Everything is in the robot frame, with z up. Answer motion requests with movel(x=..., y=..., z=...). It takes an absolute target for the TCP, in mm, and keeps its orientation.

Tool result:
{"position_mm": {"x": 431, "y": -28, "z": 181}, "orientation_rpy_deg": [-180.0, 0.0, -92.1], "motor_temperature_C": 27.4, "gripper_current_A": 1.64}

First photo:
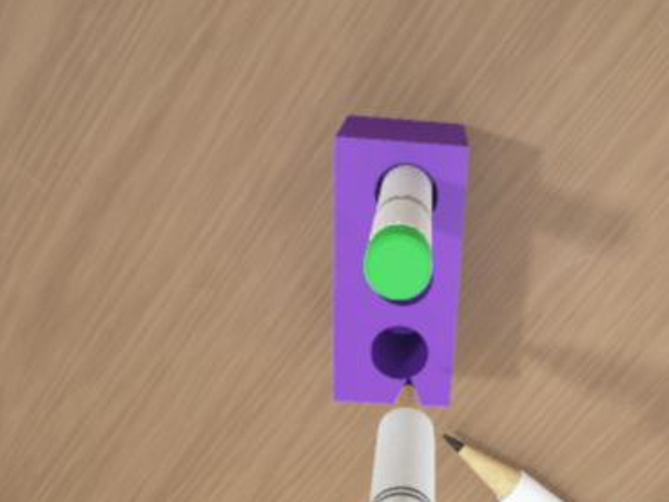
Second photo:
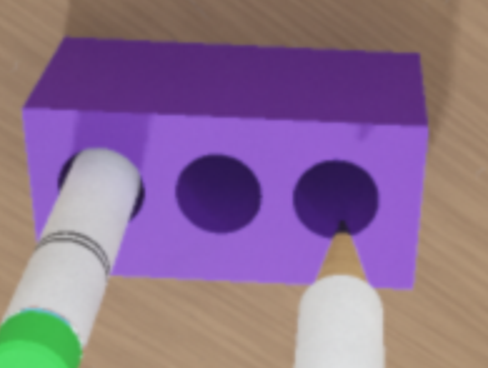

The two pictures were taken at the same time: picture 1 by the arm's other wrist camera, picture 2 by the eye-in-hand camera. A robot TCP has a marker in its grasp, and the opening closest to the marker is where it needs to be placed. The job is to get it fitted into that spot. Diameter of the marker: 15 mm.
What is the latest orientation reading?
[-180.0, 0.0, -92.1]
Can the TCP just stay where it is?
movel(x=431, y=-28, z=181)
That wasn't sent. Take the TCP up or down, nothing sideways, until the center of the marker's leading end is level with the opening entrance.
movel(x=431, y=-28, z=163)
